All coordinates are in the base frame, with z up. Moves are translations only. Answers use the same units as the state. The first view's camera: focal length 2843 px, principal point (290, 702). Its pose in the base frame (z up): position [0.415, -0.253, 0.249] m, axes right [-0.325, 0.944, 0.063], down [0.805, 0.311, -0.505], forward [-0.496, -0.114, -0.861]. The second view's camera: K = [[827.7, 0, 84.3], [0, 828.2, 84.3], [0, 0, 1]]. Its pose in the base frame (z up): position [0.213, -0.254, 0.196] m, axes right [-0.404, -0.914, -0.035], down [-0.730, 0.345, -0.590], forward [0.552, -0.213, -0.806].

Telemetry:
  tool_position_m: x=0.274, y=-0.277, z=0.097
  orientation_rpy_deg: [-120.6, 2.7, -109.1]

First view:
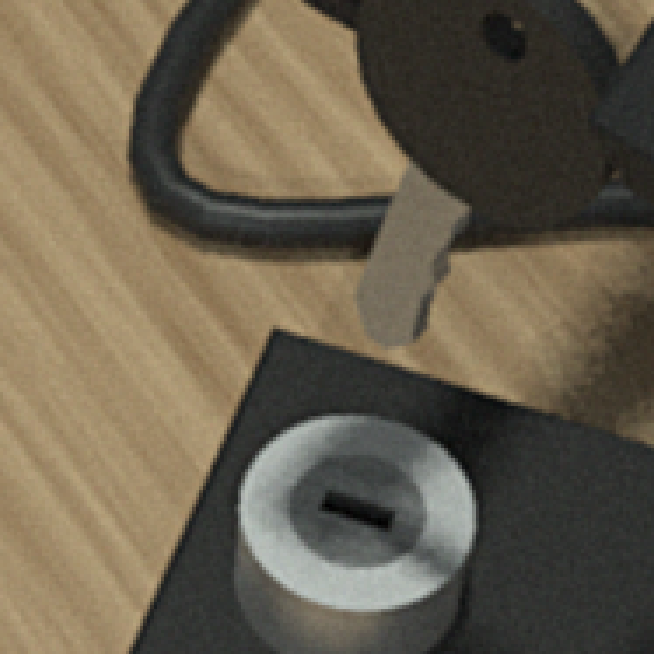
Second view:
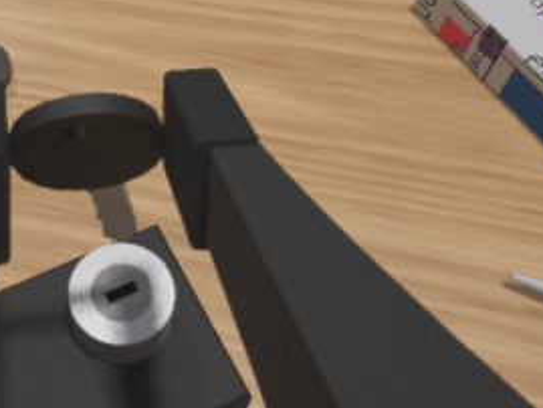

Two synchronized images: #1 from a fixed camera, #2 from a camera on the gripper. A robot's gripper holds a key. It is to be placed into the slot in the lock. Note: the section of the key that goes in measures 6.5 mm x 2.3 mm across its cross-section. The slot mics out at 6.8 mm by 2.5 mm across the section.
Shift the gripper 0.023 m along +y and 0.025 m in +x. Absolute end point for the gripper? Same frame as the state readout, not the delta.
x=0.299, y=-0.254, z=0.097
